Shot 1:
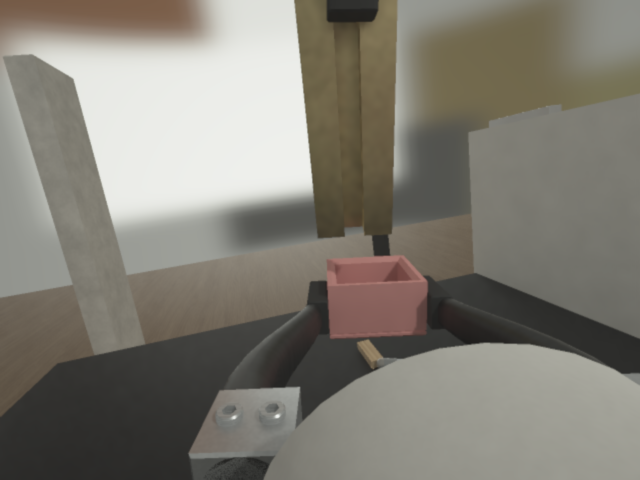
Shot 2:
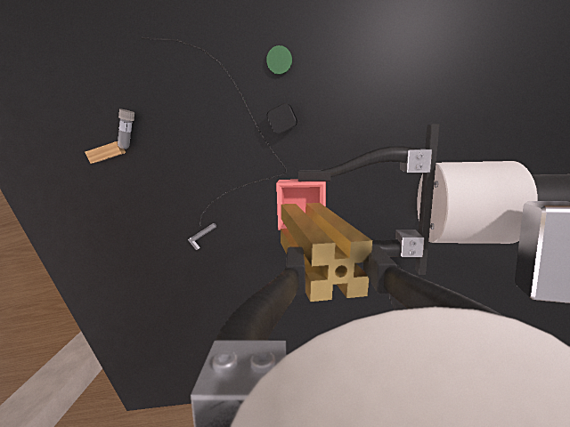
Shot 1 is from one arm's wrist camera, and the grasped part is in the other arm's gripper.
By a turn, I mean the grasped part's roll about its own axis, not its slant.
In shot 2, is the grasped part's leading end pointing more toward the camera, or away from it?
away
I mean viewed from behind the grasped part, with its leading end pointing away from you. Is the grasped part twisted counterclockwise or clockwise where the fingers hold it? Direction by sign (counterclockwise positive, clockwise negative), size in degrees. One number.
-2
